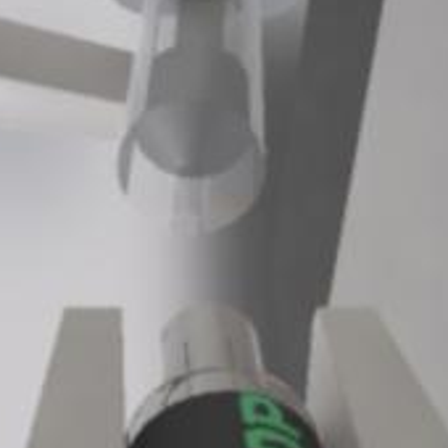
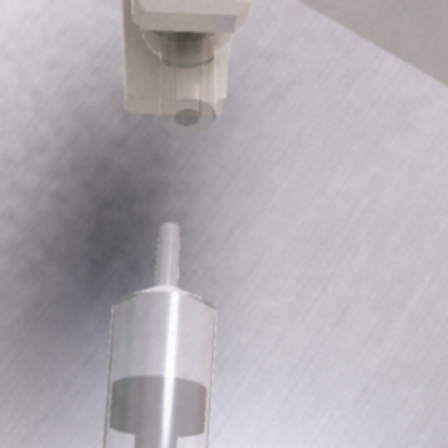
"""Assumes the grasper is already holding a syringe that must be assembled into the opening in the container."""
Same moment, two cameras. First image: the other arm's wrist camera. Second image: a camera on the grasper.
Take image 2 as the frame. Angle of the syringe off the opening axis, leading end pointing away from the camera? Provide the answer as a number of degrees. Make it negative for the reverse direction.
-4.3

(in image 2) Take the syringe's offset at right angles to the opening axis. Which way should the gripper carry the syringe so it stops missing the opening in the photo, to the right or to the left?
It should carry it to the right.

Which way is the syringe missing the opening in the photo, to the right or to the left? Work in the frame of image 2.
It's missing it to the left.

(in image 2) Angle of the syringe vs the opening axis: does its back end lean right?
No

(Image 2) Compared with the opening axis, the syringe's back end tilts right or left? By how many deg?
Left, 2.9°

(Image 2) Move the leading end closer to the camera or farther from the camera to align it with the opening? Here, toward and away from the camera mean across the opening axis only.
Farther

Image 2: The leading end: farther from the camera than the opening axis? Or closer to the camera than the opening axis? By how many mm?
Closer, 1.3 mm

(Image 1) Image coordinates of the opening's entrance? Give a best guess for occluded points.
(208, 346)

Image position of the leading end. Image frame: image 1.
(186, 225)

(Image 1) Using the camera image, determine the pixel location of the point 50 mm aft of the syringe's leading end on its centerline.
(199, 35)

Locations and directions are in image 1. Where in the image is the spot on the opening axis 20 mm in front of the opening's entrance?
(195, 241)

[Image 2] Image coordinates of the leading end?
(169, 227)

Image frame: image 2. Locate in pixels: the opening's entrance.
(187, 117)

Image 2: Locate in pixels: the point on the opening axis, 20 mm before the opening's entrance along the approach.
(186, 241)

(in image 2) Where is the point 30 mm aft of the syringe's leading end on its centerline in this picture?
(156, 429)

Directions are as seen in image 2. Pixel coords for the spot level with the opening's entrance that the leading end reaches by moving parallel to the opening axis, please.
(171, 112)

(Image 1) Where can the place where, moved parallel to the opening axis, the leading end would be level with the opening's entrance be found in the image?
(197, 320)

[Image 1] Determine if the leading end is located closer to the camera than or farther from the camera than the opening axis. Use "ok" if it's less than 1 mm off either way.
Closer

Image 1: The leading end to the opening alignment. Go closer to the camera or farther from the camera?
Farther

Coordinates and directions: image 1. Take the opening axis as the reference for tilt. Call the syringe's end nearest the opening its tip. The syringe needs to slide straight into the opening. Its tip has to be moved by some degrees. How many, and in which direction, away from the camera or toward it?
1.7 degrees, toward the camera.

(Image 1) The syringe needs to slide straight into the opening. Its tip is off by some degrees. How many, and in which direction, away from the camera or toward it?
1.7 degrees, away from the camera.
